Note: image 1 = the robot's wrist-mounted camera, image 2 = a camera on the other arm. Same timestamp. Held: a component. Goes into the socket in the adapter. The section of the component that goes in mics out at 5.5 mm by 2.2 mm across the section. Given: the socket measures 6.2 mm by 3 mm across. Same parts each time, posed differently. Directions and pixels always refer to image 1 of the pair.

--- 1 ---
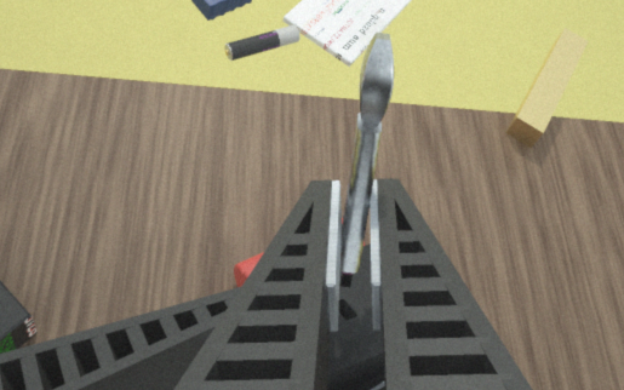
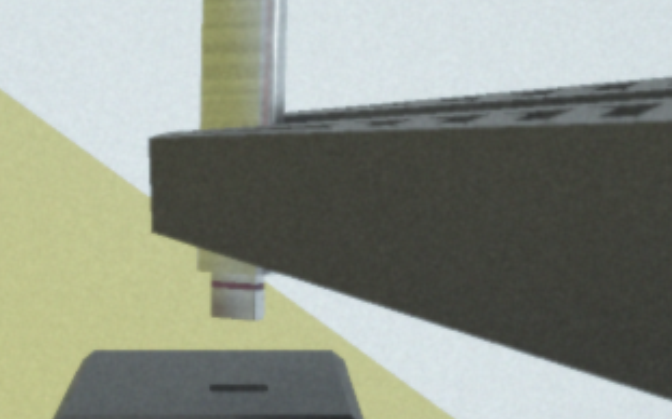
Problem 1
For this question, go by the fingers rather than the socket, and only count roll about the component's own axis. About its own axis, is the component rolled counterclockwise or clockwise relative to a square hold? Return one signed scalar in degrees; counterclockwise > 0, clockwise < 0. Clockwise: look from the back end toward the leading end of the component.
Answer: 0
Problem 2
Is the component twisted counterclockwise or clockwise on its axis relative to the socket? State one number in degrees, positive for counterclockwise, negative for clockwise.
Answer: -30
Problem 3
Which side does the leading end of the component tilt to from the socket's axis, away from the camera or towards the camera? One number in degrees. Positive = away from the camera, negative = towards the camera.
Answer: -1
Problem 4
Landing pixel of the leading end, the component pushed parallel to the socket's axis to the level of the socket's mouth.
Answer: [344, 309]
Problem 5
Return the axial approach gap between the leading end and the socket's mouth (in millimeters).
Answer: 7.6 mm

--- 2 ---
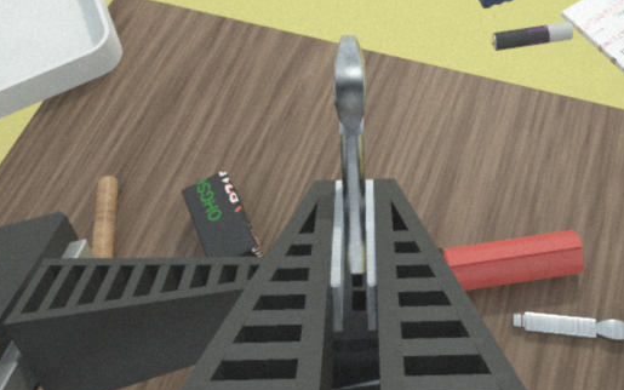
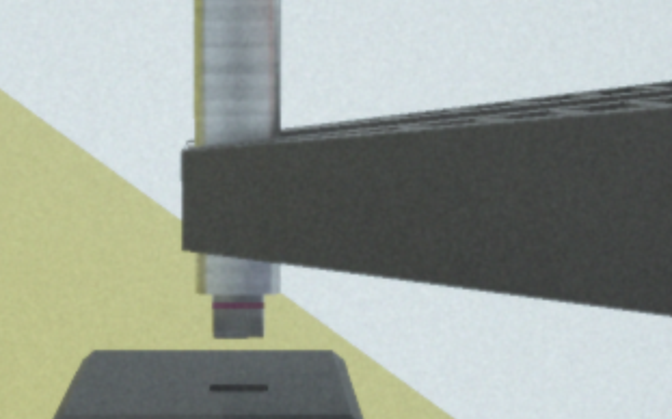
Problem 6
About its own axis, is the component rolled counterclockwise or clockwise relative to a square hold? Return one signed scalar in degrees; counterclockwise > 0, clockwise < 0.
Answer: 0
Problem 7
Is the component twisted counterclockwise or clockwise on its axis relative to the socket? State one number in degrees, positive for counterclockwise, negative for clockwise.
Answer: 0
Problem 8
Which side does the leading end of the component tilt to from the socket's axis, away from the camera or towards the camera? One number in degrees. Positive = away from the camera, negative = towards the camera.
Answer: 0
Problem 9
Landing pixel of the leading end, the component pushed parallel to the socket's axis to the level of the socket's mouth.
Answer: [358, 300]
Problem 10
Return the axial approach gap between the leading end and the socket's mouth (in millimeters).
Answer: 5.6 mm
